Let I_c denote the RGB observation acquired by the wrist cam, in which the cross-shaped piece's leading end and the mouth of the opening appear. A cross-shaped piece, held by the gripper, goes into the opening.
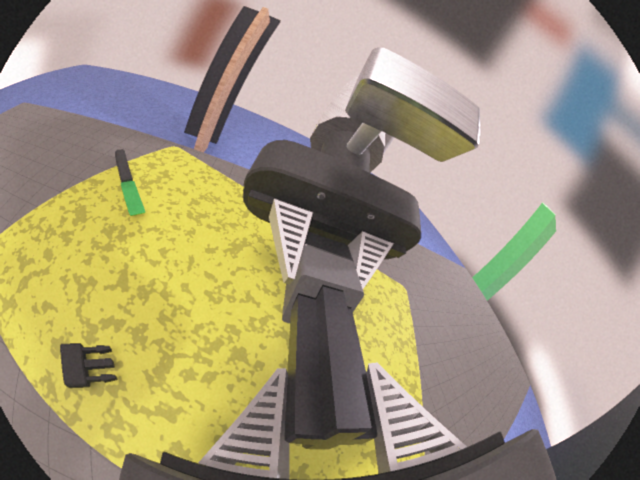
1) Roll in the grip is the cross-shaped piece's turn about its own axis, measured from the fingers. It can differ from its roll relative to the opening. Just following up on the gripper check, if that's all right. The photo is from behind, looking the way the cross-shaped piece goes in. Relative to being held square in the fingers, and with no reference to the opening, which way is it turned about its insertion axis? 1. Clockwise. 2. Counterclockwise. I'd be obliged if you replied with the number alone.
1
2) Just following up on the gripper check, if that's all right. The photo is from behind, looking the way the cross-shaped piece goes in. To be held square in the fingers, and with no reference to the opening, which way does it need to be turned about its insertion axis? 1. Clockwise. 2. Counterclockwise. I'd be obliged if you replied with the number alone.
2
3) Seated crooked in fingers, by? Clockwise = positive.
+25°
